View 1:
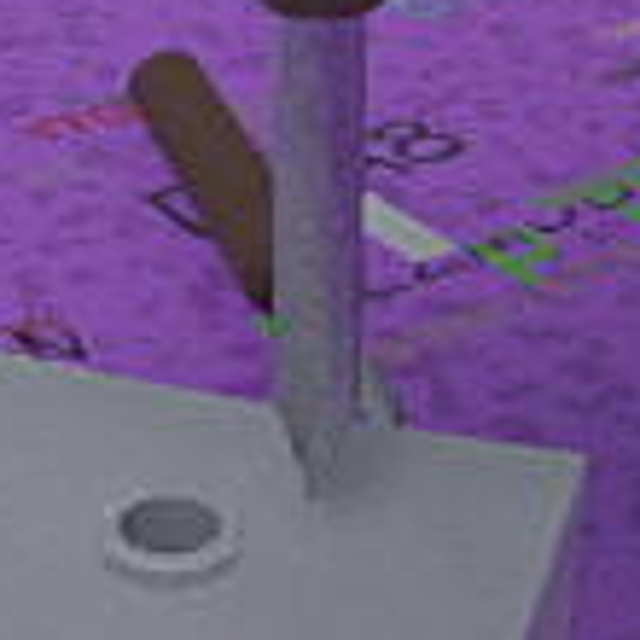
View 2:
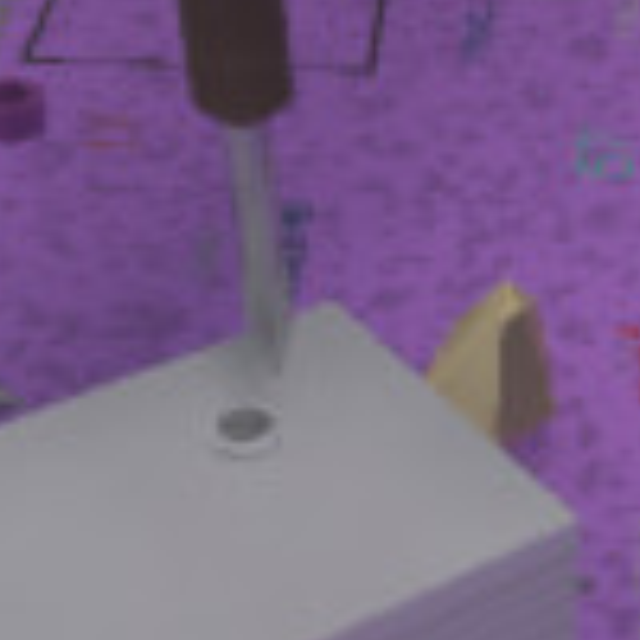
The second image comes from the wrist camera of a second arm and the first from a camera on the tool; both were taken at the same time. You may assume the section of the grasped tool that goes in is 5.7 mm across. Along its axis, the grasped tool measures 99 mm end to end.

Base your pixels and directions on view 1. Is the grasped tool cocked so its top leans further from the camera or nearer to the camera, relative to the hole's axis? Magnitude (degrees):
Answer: further, 1°
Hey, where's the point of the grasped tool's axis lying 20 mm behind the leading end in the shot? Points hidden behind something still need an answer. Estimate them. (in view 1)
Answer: [318, 242]
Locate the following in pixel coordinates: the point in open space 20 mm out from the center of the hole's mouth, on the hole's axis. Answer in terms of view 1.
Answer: [168, 270]
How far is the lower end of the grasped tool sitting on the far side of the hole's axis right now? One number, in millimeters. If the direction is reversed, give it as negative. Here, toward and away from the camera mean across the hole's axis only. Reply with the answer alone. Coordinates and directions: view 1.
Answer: 3.1
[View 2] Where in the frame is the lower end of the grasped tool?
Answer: [276, 377]
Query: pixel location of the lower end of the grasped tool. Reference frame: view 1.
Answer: [314, 497]
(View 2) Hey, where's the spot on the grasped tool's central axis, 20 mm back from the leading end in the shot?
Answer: [259, 239]
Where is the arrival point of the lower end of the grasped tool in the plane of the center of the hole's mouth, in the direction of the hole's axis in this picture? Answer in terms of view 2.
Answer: [276, 378]
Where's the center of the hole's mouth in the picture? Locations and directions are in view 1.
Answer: [170, 525]
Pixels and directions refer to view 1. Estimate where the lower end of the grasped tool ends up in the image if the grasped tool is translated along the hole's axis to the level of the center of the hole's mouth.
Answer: [314, 499]
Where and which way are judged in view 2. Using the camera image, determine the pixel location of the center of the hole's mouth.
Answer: [244, 424]
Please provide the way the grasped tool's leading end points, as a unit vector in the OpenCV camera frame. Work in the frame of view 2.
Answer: [-0.03, 0.74, 0.67]
